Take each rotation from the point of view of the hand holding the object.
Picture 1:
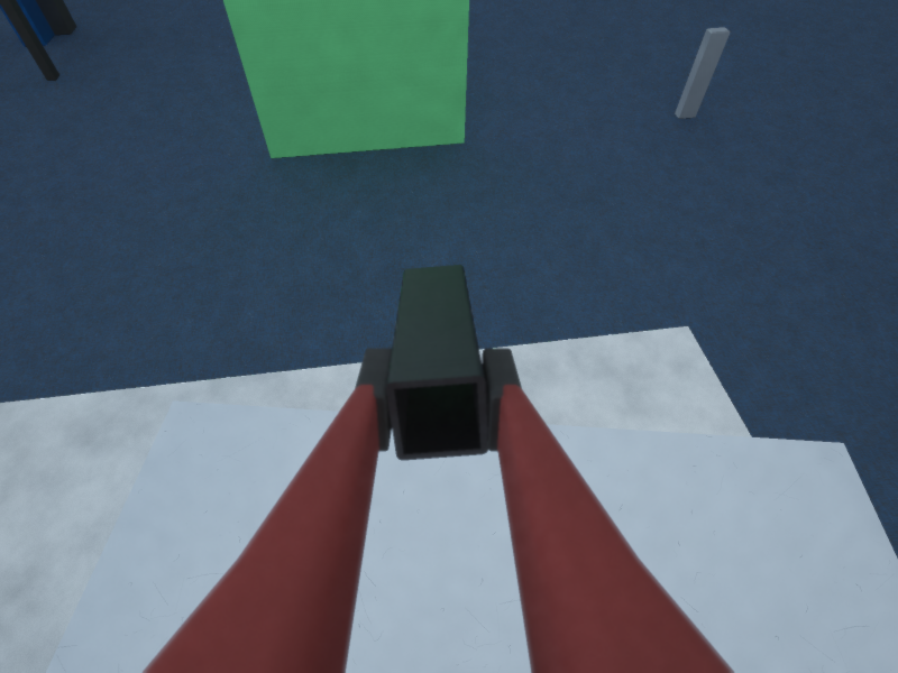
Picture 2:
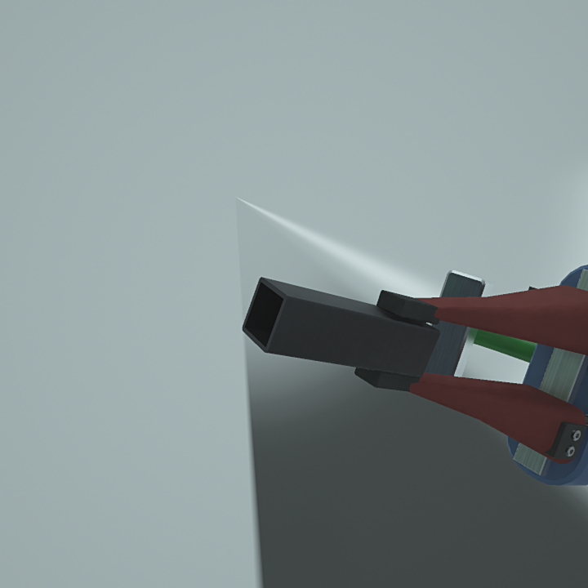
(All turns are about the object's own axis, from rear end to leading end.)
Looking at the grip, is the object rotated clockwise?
No
